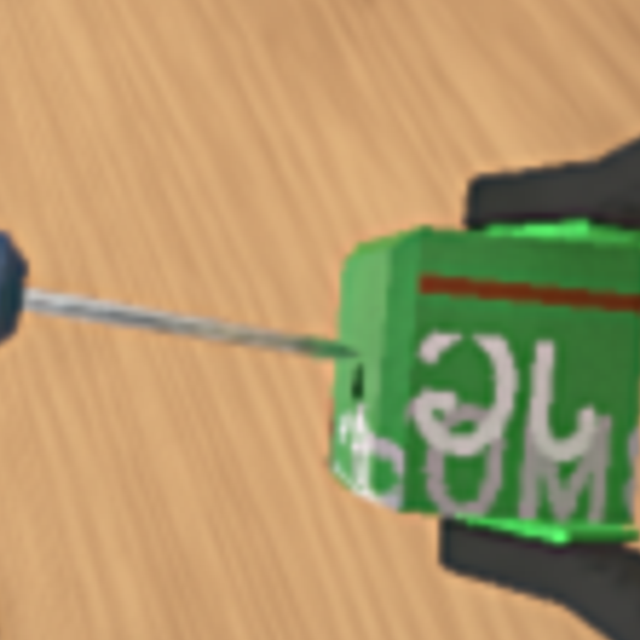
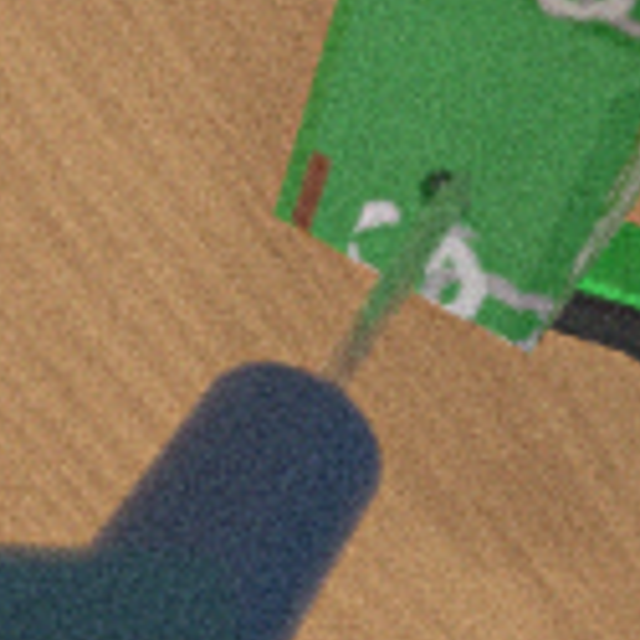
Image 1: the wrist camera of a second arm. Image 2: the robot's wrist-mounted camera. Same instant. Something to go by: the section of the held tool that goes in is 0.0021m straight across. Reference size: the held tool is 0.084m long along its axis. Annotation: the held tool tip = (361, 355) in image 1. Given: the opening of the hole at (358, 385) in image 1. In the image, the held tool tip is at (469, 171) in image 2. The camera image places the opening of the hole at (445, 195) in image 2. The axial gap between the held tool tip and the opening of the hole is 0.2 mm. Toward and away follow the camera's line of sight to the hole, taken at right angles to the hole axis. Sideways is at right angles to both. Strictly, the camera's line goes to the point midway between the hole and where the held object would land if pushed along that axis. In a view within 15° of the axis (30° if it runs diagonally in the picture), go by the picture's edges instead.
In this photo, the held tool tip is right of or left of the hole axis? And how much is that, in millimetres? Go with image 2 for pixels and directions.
0.2 mm right
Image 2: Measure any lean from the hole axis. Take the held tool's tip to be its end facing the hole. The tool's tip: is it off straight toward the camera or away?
Away, by 6°.
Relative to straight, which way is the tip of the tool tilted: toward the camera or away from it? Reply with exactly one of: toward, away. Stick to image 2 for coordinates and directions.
away
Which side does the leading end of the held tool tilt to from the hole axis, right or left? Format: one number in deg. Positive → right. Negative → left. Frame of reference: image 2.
-4
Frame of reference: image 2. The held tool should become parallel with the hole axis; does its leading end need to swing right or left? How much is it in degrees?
4° right
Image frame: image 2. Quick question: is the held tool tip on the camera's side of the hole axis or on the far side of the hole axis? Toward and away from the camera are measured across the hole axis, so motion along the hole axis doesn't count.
Camera's side
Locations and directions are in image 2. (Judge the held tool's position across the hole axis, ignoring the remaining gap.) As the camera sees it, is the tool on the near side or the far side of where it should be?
the near side
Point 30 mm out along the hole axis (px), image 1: (9, 359)
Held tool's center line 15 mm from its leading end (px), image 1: (196, 327)
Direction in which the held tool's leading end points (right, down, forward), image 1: [0.93, 0.16, 0.34]
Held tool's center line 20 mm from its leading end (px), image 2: (363, 330)
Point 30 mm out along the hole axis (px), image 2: (218, 459)
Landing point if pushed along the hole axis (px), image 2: (470, 170)
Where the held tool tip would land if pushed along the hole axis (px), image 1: (363, 355)
